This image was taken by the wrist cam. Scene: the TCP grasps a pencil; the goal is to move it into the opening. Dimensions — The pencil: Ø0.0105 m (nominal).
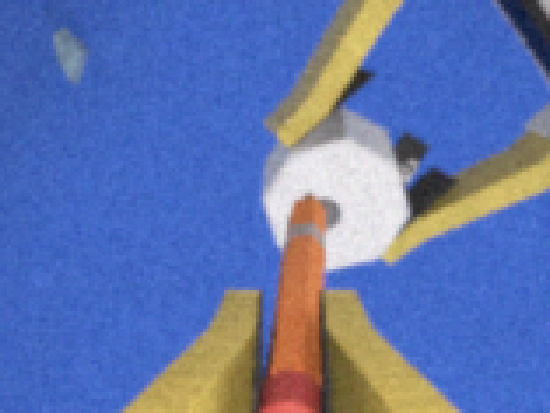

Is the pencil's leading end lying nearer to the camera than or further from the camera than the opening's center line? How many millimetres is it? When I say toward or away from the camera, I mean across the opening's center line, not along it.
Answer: 12.1 mm nearer
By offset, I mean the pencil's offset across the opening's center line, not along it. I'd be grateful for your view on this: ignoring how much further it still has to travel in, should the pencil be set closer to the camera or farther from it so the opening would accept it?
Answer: farther
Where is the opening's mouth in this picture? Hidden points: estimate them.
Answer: (322, 214)
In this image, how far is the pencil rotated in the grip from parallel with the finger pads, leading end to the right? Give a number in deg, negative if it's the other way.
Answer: 3
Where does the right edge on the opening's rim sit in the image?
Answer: (341, 213)
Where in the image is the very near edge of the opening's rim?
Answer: (321, 196)
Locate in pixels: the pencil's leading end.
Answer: (309, 193)
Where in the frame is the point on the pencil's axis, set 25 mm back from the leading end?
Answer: (306, 221)
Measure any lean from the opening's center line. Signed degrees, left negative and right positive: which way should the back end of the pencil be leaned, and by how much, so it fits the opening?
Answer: +2°
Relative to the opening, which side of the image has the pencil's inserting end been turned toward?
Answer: Right
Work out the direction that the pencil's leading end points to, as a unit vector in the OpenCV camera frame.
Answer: [0.01, -0.42, 0.91]
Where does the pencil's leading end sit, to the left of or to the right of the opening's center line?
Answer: left
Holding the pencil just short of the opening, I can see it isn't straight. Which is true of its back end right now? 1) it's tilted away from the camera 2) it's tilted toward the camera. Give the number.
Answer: 2
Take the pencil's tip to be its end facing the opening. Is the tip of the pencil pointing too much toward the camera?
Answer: No
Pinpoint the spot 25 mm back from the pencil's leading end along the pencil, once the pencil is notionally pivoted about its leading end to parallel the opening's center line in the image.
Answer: (311, 232)
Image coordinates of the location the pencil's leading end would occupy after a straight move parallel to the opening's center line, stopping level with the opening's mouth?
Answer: (308, 179)
